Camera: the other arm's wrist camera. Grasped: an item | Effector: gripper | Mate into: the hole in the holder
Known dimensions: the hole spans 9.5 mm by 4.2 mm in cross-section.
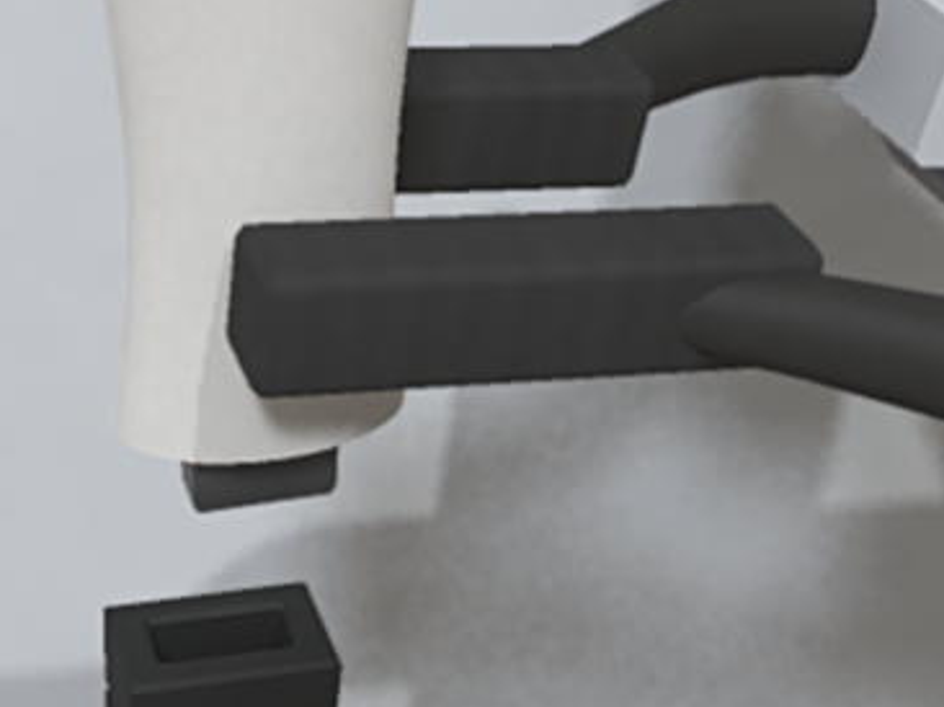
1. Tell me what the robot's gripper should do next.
Tilt the item's tail end 3° right, pivoting on its tip. Move the item 2 mm left. Then push it straight in.
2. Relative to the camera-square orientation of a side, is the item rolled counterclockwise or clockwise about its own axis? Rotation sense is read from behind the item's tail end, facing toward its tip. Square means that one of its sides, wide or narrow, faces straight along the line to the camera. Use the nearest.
counterclockwise
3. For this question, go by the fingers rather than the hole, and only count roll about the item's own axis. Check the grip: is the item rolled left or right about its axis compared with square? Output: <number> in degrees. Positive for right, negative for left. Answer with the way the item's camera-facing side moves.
-1
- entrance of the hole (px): x=221, y=631
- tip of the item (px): x=258, y=486
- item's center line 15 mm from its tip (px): x=260, y=264
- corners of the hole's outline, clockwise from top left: x=146, y=621, x=280, y=603, x=297, y=642, x=159, y=660
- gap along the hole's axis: 12 mm
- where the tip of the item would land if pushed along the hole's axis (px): x=249, y=636
